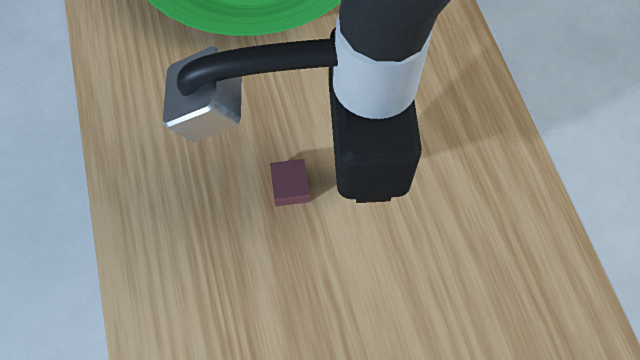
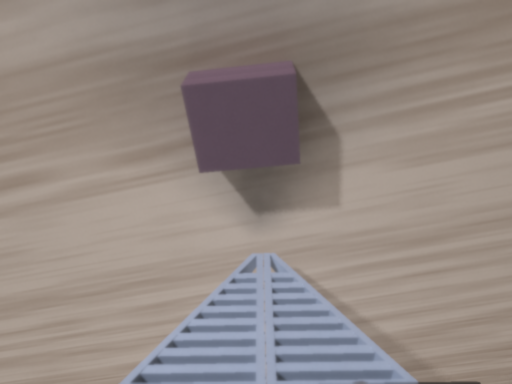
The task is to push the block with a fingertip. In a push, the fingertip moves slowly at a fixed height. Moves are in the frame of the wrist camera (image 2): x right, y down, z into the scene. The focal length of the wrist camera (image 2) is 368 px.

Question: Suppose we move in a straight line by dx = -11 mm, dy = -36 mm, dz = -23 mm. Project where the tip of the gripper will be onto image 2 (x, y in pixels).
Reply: (223, 140)

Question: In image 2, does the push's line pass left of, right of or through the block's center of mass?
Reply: Left of it

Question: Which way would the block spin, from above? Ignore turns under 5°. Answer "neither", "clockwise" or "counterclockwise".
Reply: clockwise
